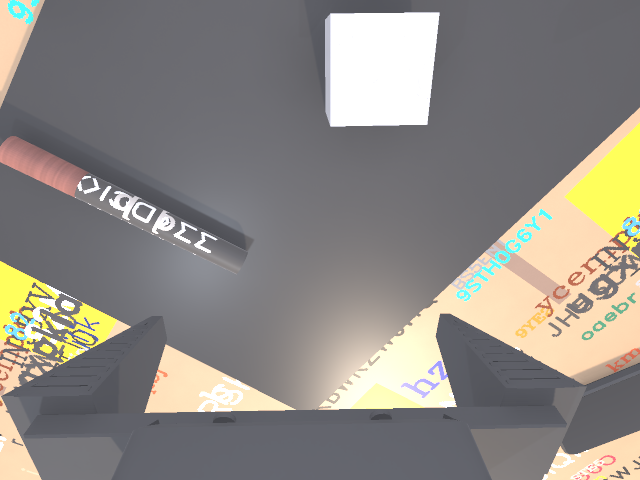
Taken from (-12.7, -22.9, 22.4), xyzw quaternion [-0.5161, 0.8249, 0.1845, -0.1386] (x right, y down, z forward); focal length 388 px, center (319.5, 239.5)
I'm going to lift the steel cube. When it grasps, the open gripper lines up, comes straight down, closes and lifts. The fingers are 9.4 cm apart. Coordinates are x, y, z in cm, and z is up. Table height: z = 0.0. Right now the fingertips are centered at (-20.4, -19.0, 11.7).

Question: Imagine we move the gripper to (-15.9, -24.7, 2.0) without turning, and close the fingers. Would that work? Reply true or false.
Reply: true

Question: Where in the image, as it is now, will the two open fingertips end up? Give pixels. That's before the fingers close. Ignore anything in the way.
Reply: (271, 91) and (459, 94)

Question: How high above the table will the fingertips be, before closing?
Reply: 2.0 cm

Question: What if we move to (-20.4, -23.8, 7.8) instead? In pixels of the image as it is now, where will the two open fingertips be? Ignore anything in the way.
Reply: (293, 223) and (517, 223)

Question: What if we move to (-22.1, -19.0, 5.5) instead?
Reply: (225, 270) and (409, 269)
